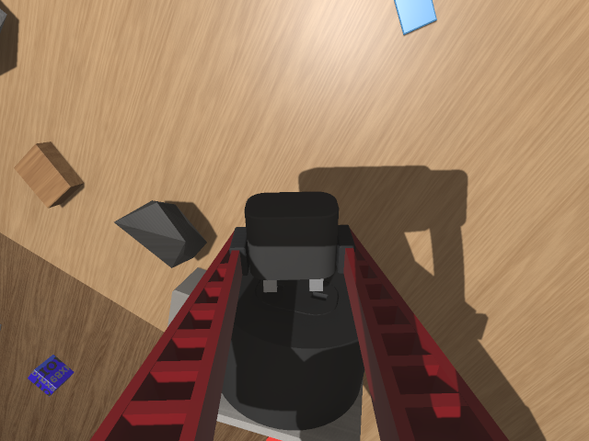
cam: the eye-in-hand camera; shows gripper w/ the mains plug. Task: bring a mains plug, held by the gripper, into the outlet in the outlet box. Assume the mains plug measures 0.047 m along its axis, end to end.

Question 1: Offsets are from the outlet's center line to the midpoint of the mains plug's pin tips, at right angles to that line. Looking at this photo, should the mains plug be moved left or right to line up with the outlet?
It should be moved right.

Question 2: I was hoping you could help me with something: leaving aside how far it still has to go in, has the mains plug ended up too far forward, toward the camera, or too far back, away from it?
forward

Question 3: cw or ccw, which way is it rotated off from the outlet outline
ccw

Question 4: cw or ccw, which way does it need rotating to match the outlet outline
cw

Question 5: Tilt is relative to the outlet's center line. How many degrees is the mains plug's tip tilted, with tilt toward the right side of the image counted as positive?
6.4°

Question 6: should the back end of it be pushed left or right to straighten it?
right

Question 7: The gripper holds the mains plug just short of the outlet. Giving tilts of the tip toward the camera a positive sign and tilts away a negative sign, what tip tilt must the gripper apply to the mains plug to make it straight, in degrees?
+8.2°
